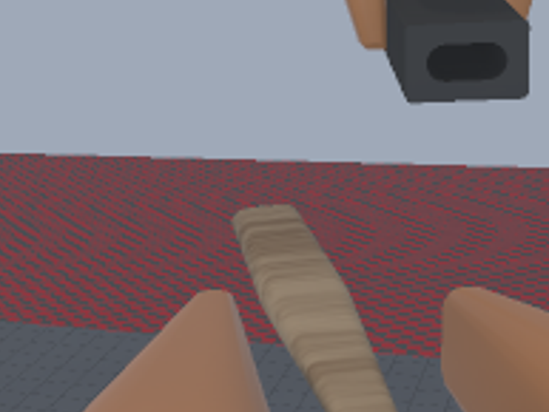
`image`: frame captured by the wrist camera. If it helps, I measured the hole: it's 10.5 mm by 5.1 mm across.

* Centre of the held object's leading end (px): [263, 214]
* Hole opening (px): [466, 62]
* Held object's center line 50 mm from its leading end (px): [317, 322]
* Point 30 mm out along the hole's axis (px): [511, 124]
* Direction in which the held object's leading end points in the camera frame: [-0.01, -0.15, 0.99]
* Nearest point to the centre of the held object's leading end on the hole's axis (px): [467, 63]
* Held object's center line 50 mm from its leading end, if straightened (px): [264, 387]
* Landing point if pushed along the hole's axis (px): [262, 213]
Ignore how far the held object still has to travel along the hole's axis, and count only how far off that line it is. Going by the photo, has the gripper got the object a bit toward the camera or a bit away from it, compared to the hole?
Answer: A bit away from the camera, 13.2 mm.
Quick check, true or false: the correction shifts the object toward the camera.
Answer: True
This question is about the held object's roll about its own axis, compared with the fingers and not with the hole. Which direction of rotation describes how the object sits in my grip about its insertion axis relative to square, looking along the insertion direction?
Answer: Counterclockwise
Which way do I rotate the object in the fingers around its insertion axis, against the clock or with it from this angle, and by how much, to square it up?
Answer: With the clock, 5.3°
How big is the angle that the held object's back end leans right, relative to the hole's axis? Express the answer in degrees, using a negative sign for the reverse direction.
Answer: +7.9
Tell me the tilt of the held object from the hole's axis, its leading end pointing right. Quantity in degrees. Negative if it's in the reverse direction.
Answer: -7.9
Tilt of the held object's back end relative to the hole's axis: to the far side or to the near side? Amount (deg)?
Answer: Near side, 5.9°
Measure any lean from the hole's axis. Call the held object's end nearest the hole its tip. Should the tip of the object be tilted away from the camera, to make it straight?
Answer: No
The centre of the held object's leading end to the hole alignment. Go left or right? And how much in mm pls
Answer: Right, 31.7 mm
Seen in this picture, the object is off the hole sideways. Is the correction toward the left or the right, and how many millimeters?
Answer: Toward the right, 31.7 mm
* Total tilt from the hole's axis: 9.9°
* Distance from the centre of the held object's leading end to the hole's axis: 34.3 mm
